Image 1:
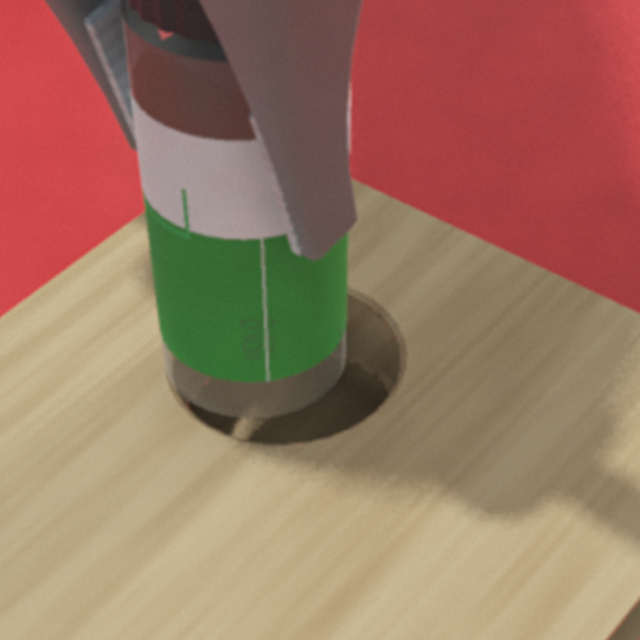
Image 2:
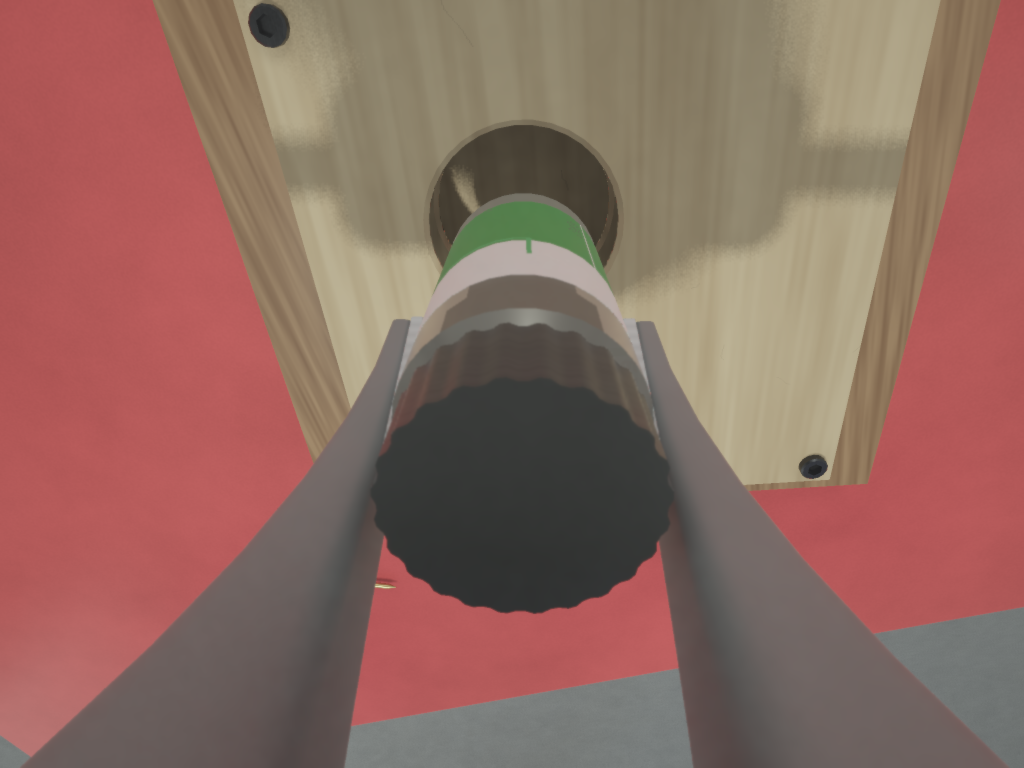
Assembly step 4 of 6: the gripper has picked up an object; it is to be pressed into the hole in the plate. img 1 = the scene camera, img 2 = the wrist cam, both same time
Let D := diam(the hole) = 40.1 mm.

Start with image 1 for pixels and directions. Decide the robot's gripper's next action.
Swing the object's rear end 2.2 degrees to the left, pivoting on its leading end. Shift the object 5.4 mm to the right and 4.7 mm away from the viewer. Then guide it straight in.
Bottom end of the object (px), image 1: (255, 363)
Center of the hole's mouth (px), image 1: (286, 356)
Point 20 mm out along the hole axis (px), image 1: (279, 265)
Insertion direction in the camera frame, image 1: [0.02, 0.60, 0.80]
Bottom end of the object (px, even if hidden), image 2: (523, 265)
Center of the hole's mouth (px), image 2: (523, 228)
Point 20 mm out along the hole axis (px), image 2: (522, 260)
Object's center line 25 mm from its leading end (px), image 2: (522, 309)
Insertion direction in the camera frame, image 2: [0.02, -0.52, 0.85]
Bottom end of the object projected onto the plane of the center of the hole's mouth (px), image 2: (523, 260)
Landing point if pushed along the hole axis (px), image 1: (256, 377)
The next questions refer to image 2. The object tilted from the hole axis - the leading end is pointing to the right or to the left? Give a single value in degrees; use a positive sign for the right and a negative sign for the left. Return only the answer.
-0.1
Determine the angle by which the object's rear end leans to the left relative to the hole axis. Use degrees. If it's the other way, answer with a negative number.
-0.1
